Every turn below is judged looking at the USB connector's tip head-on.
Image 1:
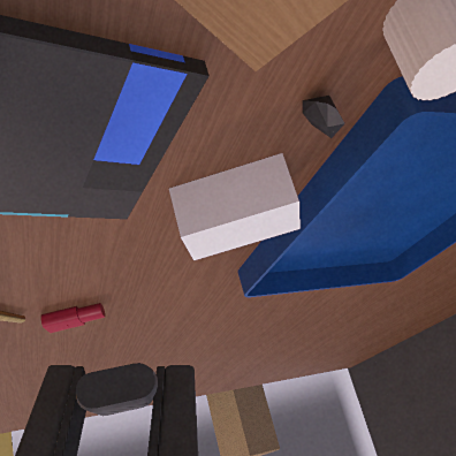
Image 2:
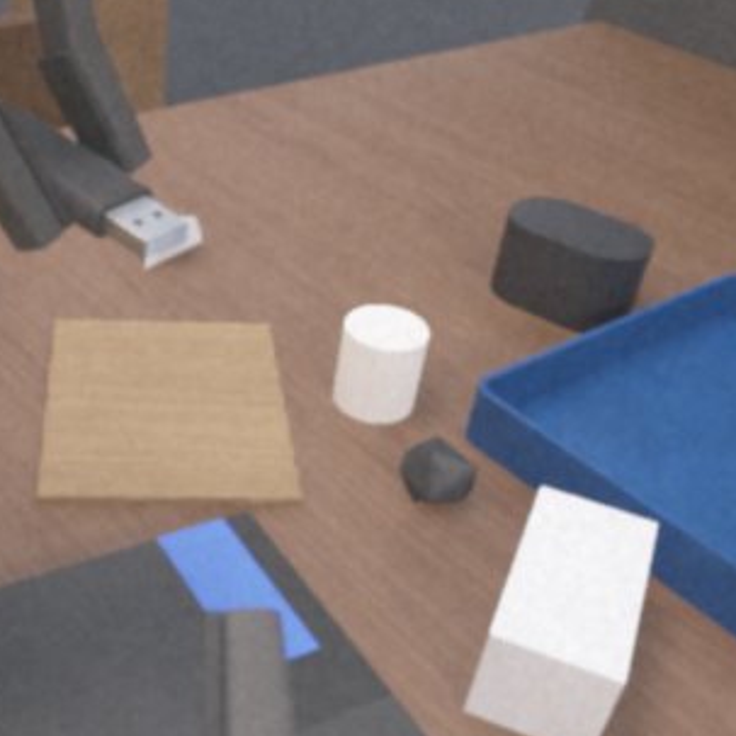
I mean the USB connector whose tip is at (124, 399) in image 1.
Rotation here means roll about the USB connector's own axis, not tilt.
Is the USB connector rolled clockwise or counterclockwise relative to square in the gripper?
Clockwise
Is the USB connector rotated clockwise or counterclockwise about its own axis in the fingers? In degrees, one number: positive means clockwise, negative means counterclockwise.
13.0
